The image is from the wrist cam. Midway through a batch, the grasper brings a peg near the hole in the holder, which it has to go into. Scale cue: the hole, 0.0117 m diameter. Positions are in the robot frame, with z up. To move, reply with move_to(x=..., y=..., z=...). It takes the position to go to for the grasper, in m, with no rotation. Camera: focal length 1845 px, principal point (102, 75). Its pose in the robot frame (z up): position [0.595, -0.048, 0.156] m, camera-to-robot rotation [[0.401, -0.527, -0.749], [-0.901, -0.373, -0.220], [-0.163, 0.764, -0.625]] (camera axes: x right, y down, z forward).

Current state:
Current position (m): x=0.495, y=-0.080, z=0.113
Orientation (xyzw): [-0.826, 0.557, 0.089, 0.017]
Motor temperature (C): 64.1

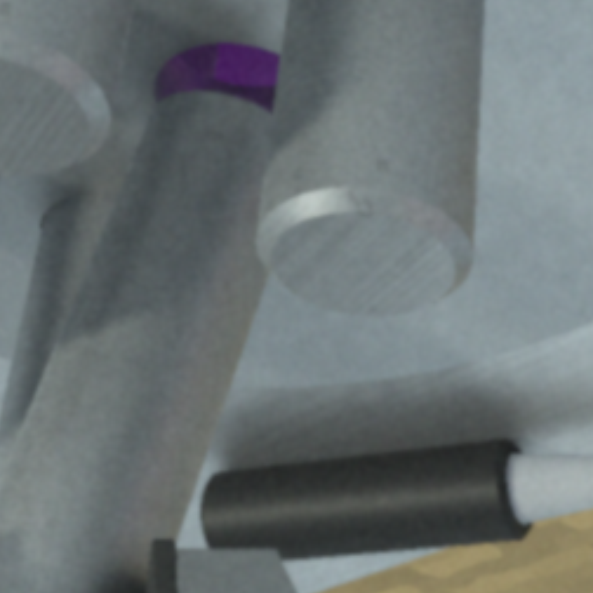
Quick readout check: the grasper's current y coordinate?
-0.080
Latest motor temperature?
64.1 C
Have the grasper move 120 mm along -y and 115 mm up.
move_to(x=0.495, y=-0.200, z=0.228)
